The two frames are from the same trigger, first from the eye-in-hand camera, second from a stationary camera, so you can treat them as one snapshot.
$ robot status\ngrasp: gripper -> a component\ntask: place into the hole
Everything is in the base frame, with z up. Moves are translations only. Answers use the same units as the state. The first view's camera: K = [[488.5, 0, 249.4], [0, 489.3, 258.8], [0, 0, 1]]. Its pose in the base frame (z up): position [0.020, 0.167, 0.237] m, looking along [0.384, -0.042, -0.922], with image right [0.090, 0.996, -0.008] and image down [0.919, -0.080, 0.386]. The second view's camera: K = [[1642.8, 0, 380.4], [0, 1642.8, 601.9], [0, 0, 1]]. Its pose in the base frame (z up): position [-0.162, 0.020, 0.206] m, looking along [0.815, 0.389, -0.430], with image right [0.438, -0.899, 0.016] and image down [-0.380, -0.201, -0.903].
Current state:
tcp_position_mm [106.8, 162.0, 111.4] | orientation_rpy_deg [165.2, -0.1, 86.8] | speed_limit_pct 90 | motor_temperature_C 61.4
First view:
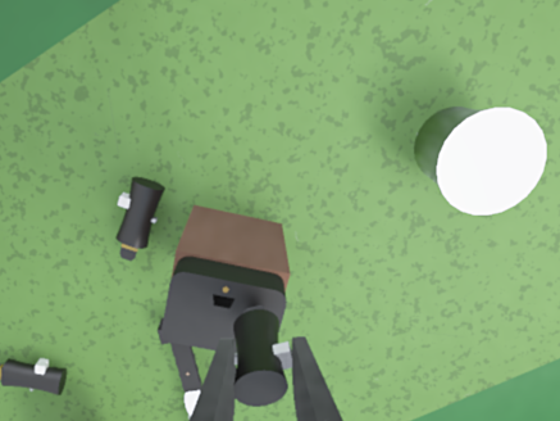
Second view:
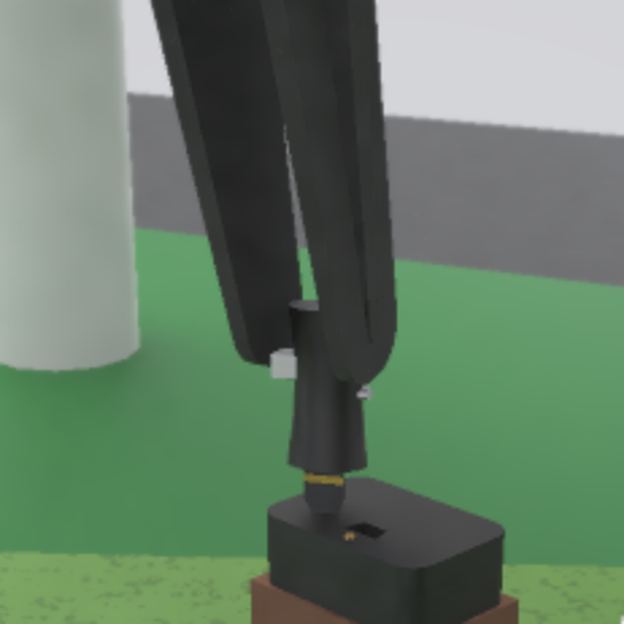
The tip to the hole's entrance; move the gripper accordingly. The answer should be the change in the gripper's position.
[-4.0, -11.2, -0.3]
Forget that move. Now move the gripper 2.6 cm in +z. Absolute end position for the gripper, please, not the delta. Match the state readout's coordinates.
[106.8, 162.0, 137.4]
